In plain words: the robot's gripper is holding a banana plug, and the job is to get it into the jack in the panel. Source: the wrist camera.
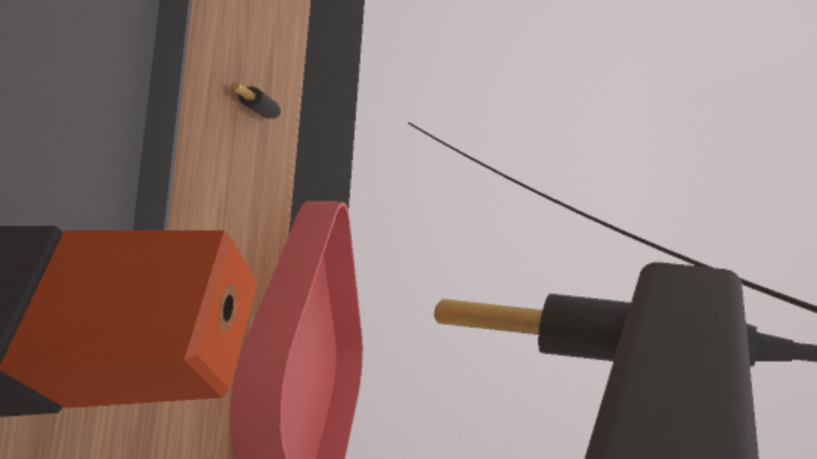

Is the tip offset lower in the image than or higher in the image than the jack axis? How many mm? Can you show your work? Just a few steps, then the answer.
Tip at (437, 310), jack at (228, 308)
Gap along the axis ≈ 32.1 mm
Pushed straight in, it lands at (208, 319)
Its miss has a component of 10.5 px down in the image
Scale that way ≈ 6.73 px/mm
Offset = 10.5 / 6.73 = 1.6 mm
=> Lower, 1.6 mm

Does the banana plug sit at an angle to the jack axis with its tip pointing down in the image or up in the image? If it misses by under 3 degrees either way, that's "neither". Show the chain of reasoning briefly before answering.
Tip at (437, 310)
50 mm back along its center line: (743, 345)
If it were straight, that would be at (724, 300)
The difference has a component of 41.7 px down in the image
At about 6.01 px/mm, that's 41.7 / 6.01 = 6.9 mm
Its back end leans asin(6.9 / 50) = 8° that way, so its tip points up in the image
=> Up

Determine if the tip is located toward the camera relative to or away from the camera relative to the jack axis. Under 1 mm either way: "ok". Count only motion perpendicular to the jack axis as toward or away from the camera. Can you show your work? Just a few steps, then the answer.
Tip at (437, 310), jack at (228, 308)
Gap along the axis ≈ 32.1 mm
Pushed straight in, it lands at (208, 319)
Its miss has a component of 18.5 px toward the camera
Scale that way ≈ 2.51 px/mm
Offset = 18.5 / 2.51 = 7.4 mm
=> Toward

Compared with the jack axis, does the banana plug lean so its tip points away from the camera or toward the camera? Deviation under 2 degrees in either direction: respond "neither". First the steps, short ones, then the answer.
If it were straight, the banana plug would be seen about 87° from end-on
It's seen about 69° from end-on
Its back end leans 87 - 69 = 18° toward the camera, so its tip points away from the camera
=> Away

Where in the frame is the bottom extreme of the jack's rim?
(226, 322)

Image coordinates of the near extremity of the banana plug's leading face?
(434, 310)

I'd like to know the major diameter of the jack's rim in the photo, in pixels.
28 px

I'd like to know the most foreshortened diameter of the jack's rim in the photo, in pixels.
10 px

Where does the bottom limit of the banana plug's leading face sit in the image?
(436, 319)

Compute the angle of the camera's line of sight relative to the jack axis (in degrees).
72 degrees

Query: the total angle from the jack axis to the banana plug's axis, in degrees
20 degrees
